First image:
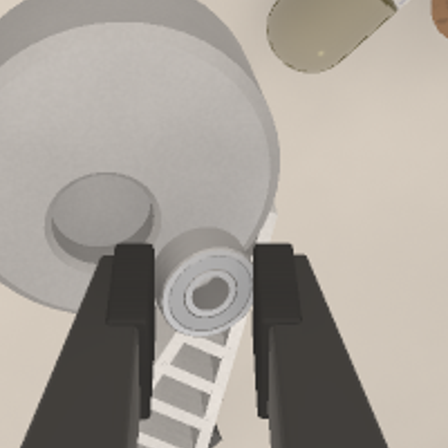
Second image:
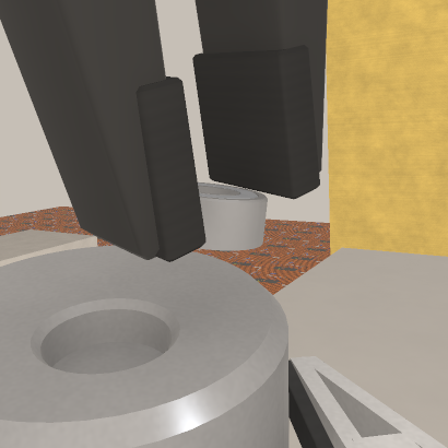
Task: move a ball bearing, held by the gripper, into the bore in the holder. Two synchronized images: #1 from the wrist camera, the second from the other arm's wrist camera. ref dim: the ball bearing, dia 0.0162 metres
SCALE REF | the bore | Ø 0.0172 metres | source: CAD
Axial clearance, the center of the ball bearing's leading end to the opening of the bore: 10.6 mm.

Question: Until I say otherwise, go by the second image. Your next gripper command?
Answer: Tilt the ball bearing's tail end 8.1° left and 5.7° towards the camera, pivoting on its leading end. Shift the ball bearing 13.9 mm left and 5.4 mm towards the camera. Then push it straight in.
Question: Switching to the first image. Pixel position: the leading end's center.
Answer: (198, 271)
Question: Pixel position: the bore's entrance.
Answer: (103, 223)
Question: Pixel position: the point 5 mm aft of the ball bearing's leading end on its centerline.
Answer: (208, 288)
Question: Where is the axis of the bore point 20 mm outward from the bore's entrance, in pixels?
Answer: (111, 295)
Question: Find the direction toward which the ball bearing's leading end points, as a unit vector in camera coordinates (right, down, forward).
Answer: [-0.33, -0.34, 0.88]
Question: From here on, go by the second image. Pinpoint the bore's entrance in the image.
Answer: (106, 331)
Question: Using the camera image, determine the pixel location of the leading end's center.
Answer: (204, 235)
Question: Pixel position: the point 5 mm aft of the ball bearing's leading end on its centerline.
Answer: (207, 199)
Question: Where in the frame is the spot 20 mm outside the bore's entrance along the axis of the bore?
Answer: (96, 183)
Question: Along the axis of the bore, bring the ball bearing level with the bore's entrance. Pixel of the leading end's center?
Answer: (206, 306)
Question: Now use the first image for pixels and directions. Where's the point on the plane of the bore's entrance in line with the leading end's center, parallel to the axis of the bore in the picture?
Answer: (189, 235)
